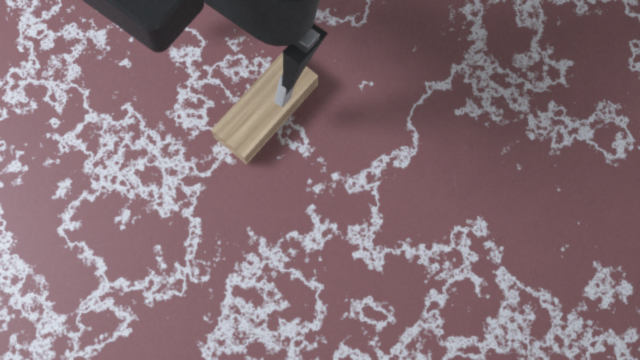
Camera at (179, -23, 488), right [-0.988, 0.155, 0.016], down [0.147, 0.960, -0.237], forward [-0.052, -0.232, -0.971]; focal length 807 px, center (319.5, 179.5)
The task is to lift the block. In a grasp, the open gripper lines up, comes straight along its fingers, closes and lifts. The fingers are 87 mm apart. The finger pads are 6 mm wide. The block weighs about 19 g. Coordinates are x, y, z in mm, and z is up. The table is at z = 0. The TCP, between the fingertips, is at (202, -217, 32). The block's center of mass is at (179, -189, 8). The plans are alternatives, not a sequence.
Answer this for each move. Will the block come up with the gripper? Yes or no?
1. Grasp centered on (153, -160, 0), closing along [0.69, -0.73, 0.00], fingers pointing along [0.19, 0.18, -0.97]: No
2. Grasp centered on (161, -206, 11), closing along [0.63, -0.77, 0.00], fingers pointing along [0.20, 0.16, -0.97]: Yes
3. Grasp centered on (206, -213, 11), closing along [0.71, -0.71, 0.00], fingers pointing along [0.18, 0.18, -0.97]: No
